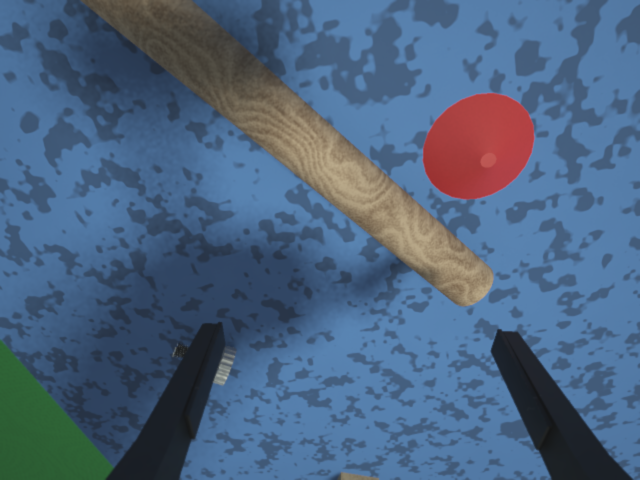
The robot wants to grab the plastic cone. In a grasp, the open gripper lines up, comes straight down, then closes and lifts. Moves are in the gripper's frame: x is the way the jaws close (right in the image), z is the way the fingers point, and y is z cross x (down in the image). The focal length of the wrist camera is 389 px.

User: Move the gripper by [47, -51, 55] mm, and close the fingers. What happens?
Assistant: It slips out as the fingers close.

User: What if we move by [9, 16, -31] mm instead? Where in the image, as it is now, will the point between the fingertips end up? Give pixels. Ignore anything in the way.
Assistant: [398, 474]

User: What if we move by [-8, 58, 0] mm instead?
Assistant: [326, 448]
